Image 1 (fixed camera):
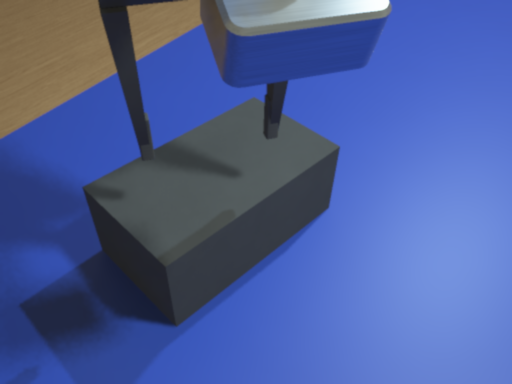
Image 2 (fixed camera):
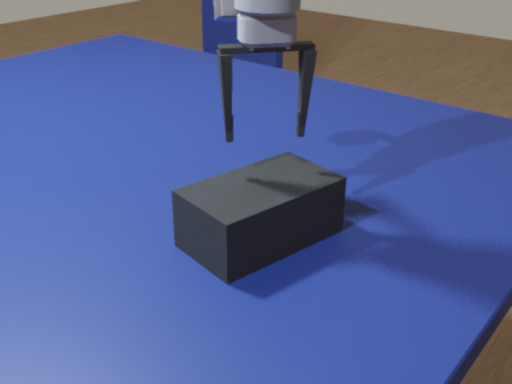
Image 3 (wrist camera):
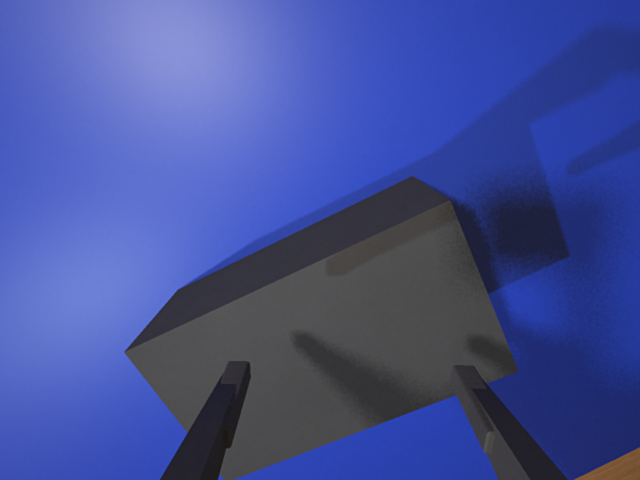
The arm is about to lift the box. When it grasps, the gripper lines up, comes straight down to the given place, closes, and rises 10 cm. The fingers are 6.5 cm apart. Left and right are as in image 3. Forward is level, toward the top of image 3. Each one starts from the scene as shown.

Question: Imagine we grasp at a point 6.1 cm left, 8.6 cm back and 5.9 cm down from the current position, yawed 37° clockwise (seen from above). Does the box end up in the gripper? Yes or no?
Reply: No

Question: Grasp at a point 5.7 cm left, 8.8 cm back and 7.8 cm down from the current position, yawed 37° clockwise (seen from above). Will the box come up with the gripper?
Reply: No

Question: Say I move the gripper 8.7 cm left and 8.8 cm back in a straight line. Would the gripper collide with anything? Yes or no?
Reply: No

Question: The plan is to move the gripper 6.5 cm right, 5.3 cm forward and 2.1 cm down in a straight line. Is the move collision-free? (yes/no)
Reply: yes

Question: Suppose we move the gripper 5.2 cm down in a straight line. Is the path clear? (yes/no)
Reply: no

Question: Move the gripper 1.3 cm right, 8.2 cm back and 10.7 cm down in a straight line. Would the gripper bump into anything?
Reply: Yes.
